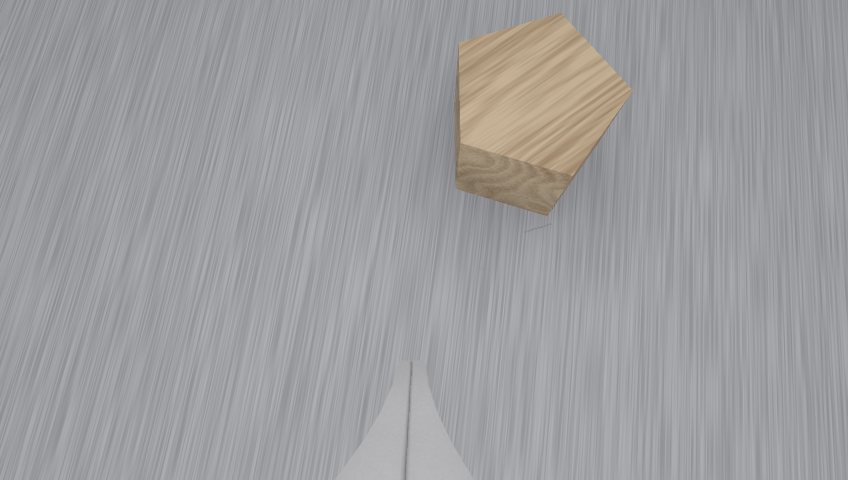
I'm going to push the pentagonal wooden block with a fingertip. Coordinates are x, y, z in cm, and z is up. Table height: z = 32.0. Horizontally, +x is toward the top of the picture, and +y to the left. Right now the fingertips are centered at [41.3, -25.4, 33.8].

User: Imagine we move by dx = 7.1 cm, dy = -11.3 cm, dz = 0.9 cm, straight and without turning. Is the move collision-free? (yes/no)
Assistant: yes

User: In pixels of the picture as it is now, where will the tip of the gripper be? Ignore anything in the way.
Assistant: [799, 114]
